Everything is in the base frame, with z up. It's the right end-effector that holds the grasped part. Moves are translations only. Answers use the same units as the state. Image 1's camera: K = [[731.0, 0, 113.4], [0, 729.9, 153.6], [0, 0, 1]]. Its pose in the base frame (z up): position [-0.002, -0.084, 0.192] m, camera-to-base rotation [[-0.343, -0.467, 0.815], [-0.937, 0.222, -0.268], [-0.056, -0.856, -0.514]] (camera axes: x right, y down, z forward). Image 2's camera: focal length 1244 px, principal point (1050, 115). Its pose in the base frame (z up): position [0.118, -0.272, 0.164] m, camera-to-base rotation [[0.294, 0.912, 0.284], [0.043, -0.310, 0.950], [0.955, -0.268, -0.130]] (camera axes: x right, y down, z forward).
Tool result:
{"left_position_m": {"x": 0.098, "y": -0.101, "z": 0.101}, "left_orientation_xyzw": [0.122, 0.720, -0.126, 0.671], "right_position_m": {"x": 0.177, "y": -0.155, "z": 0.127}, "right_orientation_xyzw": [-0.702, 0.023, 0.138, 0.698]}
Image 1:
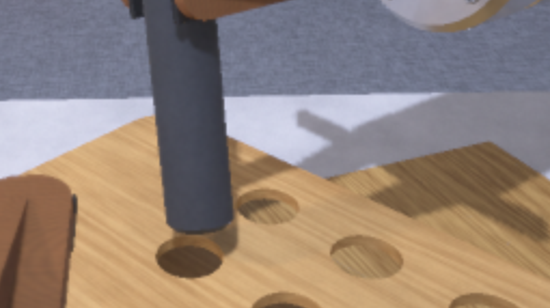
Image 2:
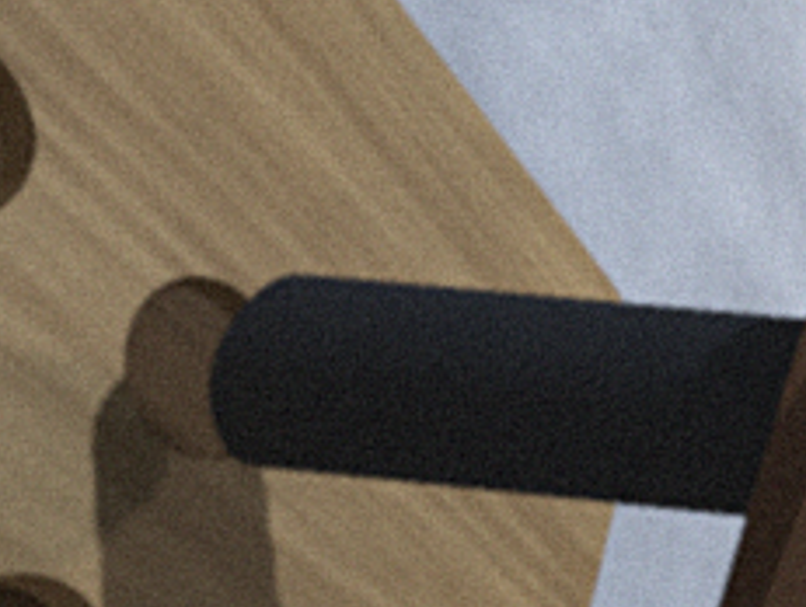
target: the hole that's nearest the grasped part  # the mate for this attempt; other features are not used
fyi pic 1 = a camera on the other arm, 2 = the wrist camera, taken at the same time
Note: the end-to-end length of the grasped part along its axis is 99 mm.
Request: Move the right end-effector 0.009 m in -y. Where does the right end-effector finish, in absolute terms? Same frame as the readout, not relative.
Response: {"x": 0.177, "y": -0.164, "z": 0.127}

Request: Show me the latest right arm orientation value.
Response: [-0.702, 0.023, 0.138, 0.698]

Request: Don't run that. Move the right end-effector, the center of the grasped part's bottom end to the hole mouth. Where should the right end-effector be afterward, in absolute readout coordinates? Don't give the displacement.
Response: {"x": 0.177, "y": -0.151, "z": 0.117}
